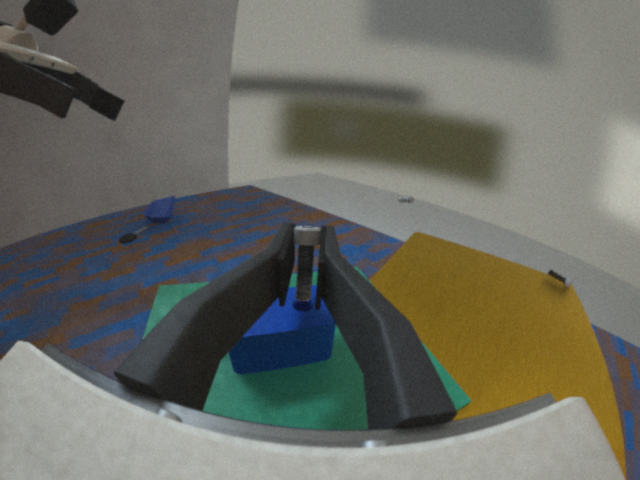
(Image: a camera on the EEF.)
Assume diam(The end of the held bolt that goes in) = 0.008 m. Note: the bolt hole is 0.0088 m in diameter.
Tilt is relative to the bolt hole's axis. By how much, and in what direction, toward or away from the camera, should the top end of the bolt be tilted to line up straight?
16.5° toward the camera
